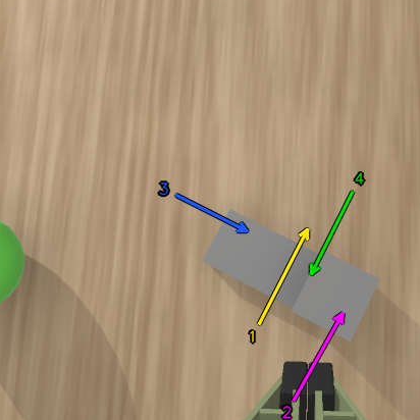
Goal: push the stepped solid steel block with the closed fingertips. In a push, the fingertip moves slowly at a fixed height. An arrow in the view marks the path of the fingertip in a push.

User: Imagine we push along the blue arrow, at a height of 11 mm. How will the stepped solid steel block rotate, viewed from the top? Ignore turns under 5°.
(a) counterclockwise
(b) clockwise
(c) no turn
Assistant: c
